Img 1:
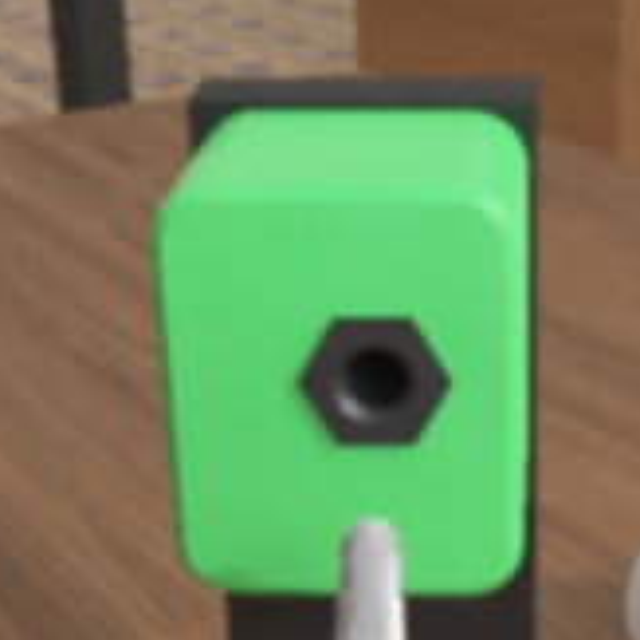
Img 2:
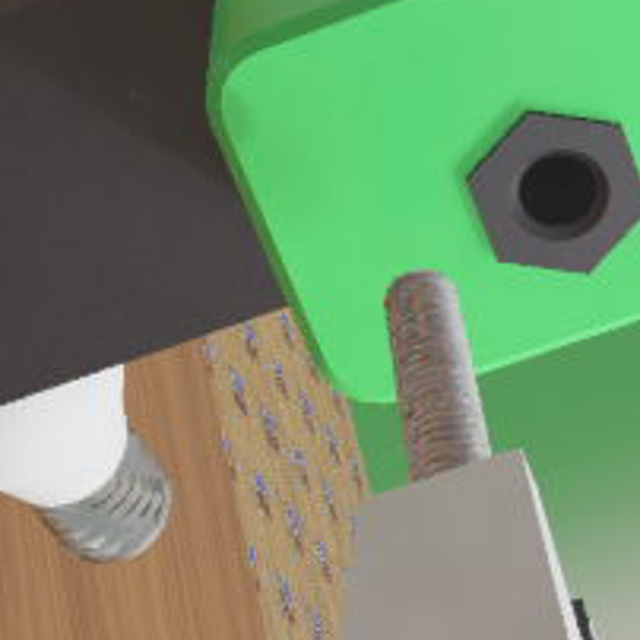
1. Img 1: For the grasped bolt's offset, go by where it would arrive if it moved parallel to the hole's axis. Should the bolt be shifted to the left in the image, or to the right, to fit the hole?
It should be shifted to the left.
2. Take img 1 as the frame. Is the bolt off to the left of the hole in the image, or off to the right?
It's off to the right.
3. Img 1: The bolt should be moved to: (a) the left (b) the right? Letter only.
a
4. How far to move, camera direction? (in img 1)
17 mm toward the camera.
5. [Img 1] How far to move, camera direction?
17 mm toward the camera.
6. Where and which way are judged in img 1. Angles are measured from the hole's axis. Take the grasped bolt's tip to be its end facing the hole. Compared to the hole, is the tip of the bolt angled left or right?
Left.
